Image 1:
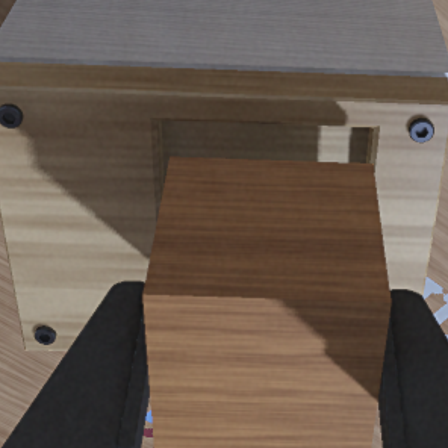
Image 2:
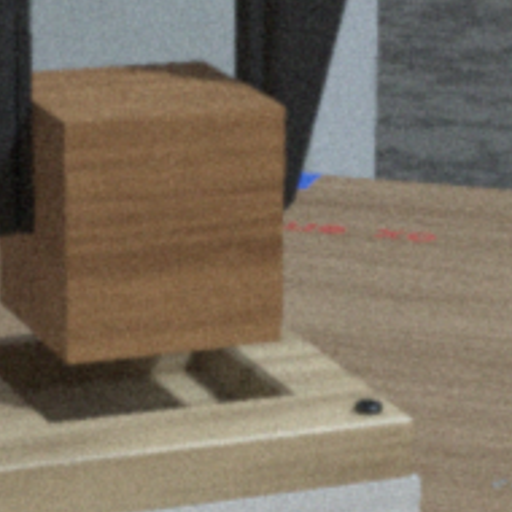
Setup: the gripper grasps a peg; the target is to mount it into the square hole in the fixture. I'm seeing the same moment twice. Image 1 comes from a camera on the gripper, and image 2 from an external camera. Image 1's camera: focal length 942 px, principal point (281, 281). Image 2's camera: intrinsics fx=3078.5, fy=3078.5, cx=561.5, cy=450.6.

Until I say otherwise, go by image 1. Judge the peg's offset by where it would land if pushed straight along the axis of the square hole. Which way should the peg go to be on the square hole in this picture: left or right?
left
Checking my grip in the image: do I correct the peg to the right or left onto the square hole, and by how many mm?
Left, 1.4 mm
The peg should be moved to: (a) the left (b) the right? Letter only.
a
